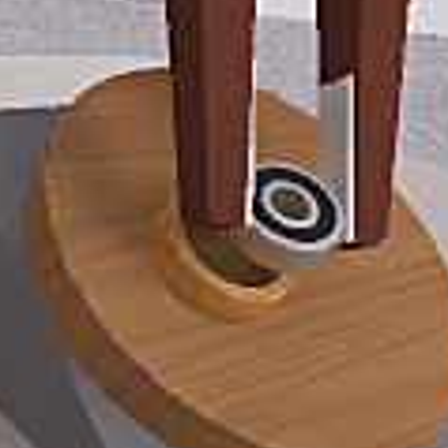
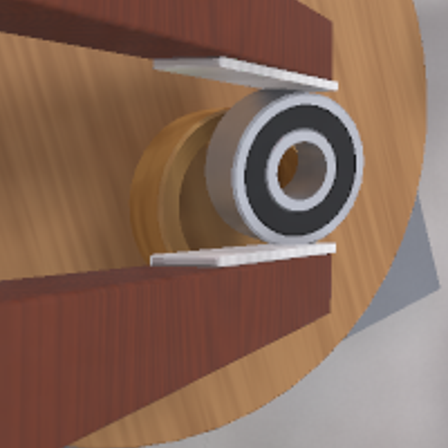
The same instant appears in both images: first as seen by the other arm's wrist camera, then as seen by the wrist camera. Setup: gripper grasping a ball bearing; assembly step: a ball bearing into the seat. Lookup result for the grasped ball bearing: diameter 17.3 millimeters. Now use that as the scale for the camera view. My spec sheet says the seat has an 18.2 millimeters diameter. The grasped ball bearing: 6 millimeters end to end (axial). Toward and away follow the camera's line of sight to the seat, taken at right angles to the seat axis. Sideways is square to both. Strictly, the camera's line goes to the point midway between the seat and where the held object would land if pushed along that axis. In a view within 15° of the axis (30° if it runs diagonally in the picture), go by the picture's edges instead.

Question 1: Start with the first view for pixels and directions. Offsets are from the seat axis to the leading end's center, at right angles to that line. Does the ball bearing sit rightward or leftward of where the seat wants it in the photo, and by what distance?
Rightward, 3.4 mm
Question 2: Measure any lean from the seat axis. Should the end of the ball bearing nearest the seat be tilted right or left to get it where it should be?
left
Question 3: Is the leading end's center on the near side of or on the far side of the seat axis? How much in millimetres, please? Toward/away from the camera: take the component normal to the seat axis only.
Far side, 3.3 mm
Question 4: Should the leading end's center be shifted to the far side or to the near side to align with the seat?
Near side
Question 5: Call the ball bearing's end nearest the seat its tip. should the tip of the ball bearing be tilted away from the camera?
no
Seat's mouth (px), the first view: (233, 239)
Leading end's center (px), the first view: (274, 227)
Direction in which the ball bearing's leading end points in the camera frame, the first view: [-0.24, 0.59, 0.77]
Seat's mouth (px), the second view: (249, 204)
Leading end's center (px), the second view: (273, 163)
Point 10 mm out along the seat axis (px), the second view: (301, 206)
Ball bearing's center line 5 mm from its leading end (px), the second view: (298, 170)
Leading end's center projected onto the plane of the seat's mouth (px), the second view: (251, 163)
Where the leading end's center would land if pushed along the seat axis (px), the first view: (259, 244)
